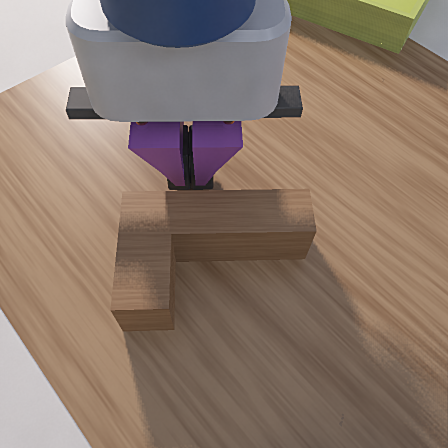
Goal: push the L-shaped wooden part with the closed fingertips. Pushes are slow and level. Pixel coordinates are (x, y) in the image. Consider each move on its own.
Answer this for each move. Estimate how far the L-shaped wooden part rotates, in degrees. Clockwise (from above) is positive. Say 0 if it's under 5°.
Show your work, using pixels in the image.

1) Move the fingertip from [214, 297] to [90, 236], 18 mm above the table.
Center of mass: [198, 241]
Looking along the push, its line passes 22 mm left of the center of mass.
Pushing on the left turns it clockwise.
Answer: 43

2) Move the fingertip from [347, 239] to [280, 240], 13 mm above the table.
Center of mass: [198, 241]
The line of the push goes through the center of mass.
That leaves almost no lever to turn it.
Answer: 0

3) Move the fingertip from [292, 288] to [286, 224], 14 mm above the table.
Center of mass: [198, 241]
Looking along the push, its line passes 40 mm right of the center of mass.
Pushing on the right turns it counterclockwise.
Answer: -25

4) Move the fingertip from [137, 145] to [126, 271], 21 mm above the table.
Center of mass: [198, 241]
Looking along the push, its line passes 29 mm right of the center of mass.
Pushing on the right turns it counterclockwise.
Answer: -46

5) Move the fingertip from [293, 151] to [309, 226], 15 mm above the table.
Center of mass: [198, 241]
Looking along the push, its line passes 50 mm left of the center of mass.
Pushing on the left turns it clockwise.
Answer: 23

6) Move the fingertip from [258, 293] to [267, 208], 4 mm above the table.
Center of mass: [198, 241]
Looking along the push, its line passes 29 mm right of the center of mass.
Pushing on the right turns it counterclockwise.
Answer: -43
